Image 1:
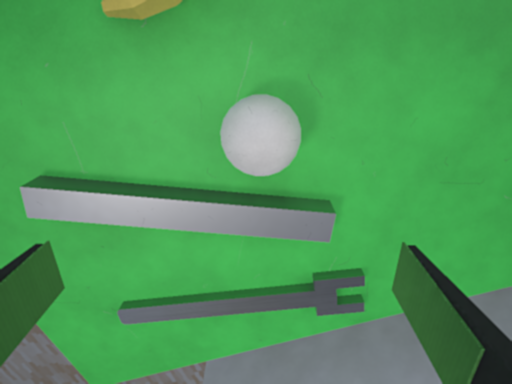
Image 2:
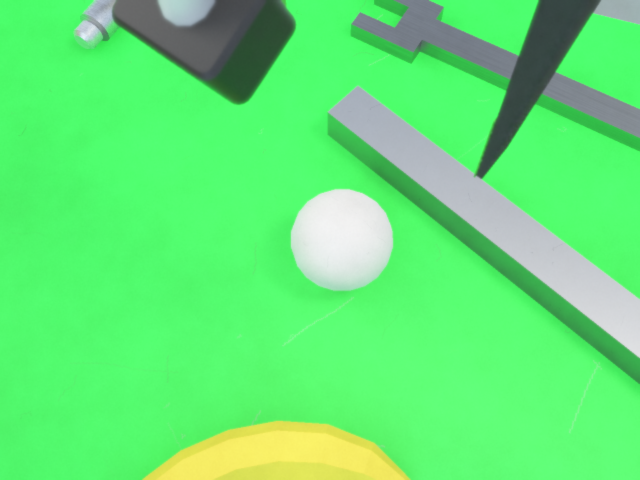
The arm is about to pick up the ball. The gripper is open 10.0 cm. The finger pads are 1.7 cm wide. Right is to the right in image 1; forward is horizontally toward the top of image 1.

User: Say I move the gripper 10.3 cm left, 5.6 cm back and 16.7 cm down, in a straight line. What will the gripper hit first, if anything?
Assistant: The solid steel bar

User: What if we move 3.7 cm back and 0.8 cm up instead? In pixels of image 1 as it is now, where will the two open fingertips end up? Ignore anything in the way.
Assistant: [73, 373] and [384, 375]

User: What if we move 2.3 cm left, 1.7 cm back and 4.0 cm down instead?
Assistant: [69, 239] and [298, 240]

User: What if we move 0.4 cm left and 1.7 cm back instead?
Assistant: [58, 308] and [373, 310]

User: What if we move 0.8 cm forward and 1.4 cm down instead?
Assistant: [76, 219] and [384, 220]

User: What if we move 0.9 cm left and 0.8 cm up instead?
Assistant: [9, 284] and [375, 286]

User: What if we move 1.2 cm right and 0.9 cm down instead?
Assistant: [111, 247] and [422, 248]
